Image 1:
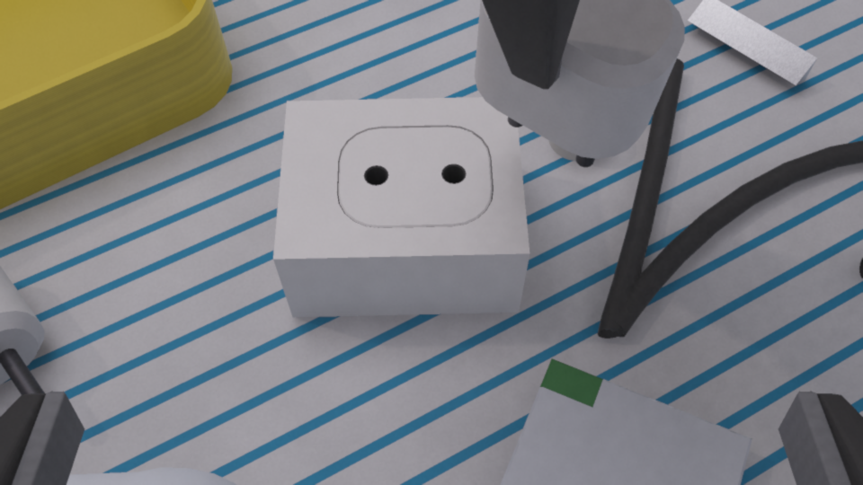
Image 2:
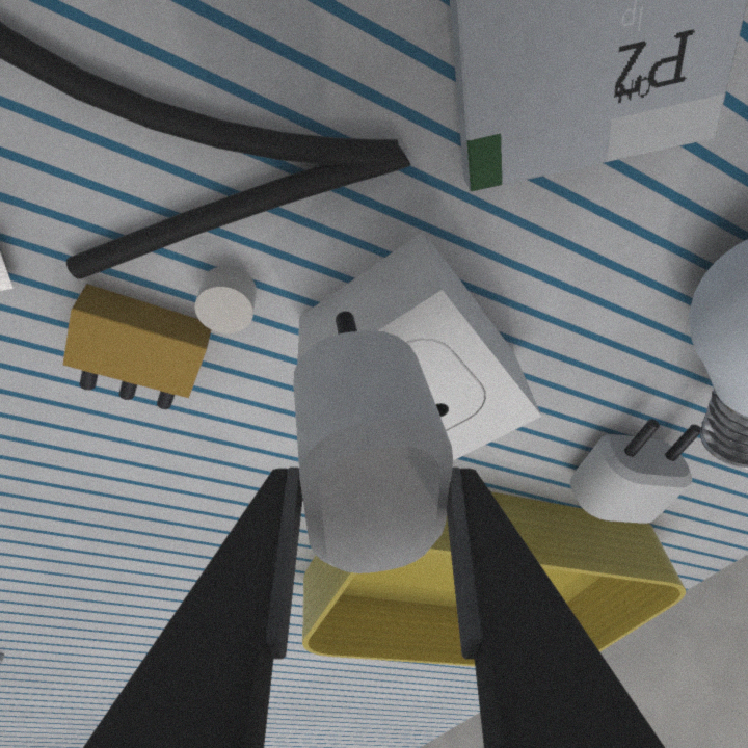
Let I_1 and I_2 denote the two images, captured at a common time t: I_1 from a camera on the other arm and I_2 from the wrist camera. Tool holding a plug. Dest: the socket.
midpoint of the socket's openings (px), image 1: [415, 174]
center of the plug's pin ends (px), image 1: [550, 140]
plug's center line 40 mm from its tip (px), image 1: [576, 31]
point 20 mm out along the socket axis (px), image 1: [413, 122]
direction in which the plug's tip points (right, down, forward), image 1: [0.00, 0.42, 0.91]
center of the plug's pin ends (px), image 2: [346, 351]
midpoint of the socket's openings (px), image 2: [421, 393]
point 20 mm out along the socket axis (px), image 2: [432, 446]
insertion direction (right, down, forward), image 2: [-0.08, -0.67, 0.74]
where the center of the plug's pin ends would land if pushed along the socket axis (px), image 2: [344, 328]
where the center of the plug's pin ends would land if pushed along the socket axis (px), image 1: [545, 163]
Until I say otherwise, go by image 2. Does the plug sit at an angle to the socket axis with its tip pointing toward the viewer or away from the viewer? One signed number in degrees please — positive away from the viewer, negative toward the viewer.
+3
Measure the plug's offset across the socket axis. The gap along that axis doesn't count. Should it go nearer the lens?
No
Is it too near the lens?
Yes
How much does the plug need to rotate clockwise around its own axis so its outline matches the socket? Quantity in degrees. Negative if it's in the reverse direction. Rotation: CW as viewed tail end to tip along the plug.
-36
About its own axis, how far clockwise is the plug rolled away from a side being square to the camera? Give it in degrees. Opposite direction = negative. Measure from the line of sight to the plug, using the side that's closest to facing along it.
+7
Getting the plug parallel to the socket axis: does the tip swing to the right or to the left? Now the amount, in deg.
right, 5 deg
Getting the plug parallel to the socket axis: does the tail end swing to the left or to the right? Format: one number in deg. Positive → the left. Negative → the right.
+5
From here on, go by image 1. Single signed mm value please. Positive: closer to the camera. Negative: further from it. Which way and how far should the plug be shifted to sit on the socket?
6.1
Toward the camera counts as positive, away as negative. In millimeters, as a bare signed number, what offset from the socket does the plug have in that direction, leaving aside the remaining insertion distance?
-6.1
